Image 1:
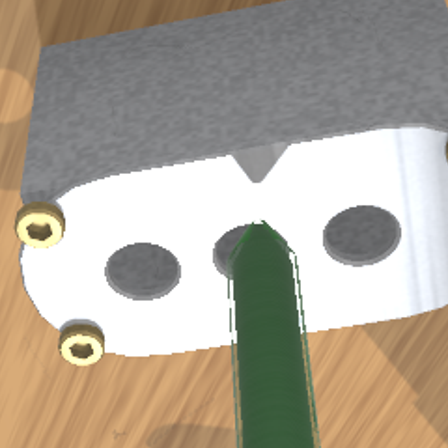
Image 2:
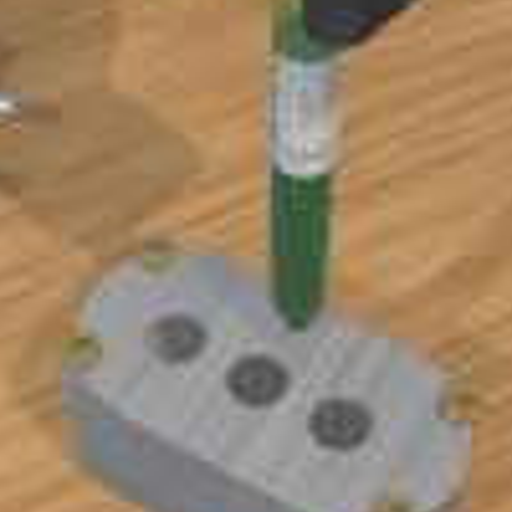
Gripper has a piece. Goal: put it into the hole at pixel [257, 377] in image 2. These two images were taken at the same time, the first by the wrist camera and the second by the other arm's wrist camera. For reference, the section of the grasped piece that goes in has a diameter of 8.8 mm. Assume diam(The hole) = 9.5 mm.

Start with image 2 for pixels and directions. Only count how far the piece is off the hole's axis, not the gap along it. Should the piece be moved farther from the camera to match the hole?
No

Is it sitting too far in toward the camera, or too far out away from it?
Too far out away from it

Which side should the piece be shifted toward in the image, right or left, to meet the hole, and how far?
Left, 6 mm

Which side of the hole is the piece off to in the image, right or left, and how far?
Right, 6 mm

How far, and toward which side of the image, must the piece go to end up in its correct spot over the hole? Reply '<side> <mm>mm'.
left 6mm
